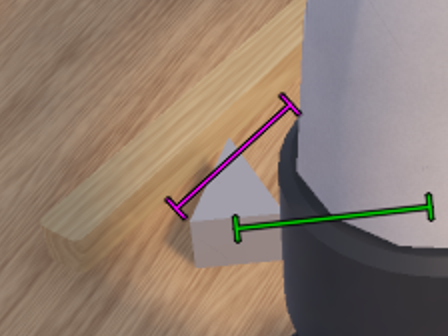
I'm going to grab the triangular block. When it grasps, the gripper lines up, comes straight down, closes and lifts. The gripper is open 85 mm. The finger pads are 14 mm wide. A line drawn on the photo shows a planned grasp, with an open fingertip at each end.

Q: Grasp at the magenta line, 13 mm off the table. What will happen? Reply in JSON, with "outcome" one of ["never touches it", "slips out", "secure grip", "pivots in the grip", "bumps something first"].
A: {"outcome": "slips out"}
